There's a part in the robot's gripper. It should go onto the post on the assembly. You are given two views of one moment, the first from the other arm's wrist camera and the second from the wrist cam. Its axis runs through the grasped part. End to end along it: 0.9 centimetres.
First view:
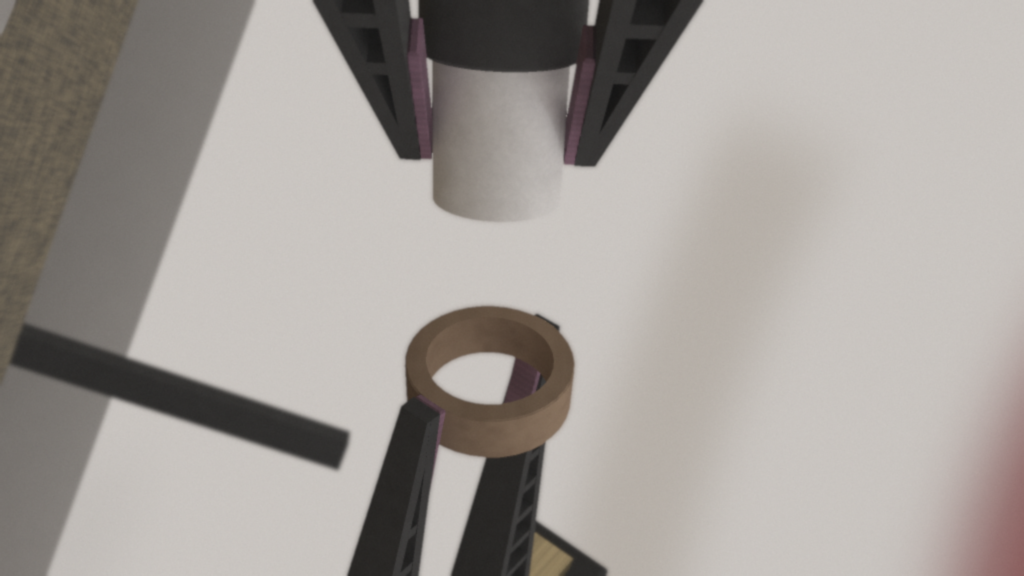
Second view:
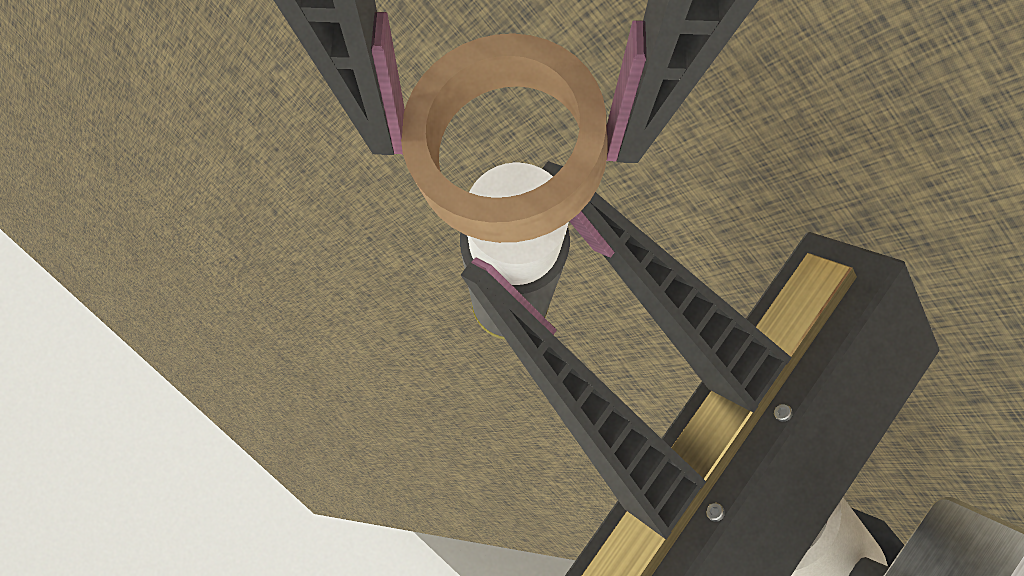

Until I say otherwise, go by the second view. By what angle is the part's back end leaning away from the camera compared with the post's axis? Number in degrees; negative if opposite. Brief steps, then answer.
Leading end at x=510, y=151
10 mm back along its center line: x=500, y=122
If it were straight, that would be at x=510, y=128
The difference has a component of 6.4 px away from the camera
At about 6.56 px/mm, that's 6.4 / 6.56 = 1.0 mm
Its back end leans asin(1.0 / 10) = 6° that way, so its leading end points towards the camera
=> 6

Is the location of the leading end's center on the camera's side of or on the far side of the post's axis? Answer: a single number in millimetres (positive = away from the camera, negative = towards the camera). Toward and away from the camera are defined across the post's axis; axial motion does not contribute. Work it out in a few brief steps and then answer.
The second view: leading end at x=510, y=151, post at x=516, y=212
The first view: leading end at x=490, y=358, post at x=496, y=197
Let g be the gap along the axis, d the offset away from the second view's camera, and s the offset to the right in the second view
s ≈ -1.7 mm
In the second view it looks 9.4 mm out along the axis: 0.26 g + 0.96 d + 0.02 s = 9.4
In the first view it looks 28.5 mm out along the axis: 0.93 g - 0.2 d + 0.3 s = 28.5
Solving: g = 31.5 mm, d = 1.3 mm
=> 1.3

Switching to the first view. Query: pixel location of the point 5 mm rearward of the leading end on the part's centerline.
x=489, y=378

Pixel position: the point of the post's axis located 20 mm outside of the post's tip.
x=492, y=307

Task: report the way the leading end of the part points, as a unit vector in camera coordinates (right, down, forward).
[0.03, -0.79, -0.62]

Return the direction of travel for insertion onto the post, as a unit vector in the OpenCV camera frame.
[0.04, -0.88, -0.46]

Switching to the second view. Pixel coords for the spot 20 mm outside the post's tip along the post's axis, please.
x=519, y=181

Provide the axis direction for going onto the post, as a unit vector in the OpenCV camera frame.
[0.00, 0.17, 0.99]

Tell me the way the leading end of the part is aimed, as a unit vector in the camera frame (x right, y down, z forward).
[0.14, 0.27, 0.95]

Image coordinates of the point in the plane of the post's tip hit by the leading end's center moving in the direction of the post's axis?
x=508, y=206

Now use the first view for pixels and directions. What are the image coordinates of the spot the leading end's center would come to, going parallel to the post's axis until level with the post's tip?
x=496, y=192

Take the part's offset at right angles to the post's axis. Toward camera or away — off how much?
2.1 mm away from the camera.

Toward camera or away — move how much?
2.1 mm toward the camera.
